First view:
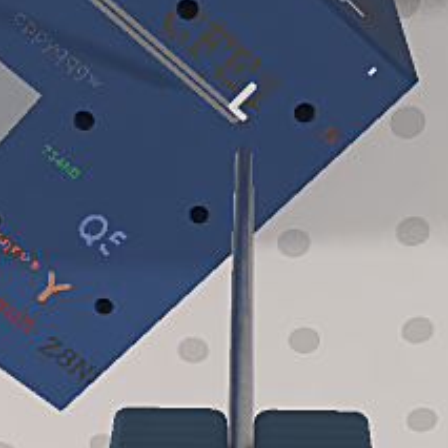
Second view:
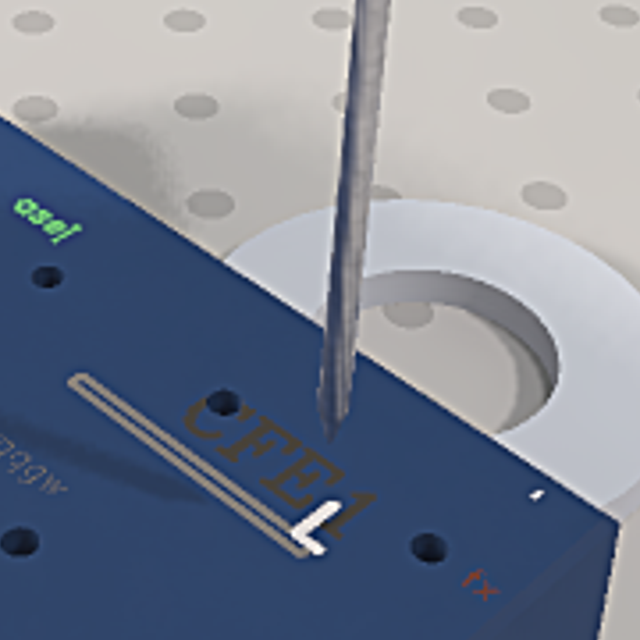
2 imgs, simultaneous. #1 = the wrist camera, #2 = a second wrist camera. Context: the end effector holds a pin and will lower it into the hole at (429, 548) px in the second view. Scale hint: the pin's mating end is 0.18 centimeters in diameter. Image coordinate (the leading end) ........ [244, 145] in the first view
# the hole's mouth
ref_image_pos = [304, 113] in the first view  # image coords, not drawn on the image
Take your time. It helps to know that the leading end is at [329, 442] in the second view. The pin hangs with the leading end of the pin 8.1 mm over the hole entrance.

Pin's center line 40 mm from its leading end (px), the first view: [241, 371]
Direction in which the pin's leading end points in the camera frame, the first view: [0.05, -0.53, 0.85]
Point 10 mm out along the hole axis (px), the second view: [446, 421]
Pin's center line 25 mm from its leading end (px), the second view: [365, 79]
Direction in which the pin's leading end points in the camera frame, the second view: [-0.07, 0.88, 0.48]
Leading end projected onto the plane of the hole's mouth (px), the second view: [319, 545]
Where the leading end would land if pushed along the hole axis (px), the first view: [244, 114]
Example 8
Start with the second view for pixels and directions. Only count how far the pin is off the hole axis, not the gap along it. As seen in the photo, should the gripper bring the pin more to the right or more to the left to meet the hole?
It should bring it more to the right.
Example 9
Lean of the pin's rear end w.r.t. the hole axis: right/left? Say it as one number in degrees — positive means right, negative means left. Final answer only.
0
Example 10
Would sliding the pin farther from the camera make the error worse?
No
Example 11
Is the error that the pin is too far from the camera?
No
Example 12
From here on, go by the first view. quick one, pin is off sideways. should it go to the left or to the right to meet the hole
to the right
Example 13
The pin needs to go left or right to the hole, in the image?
Right
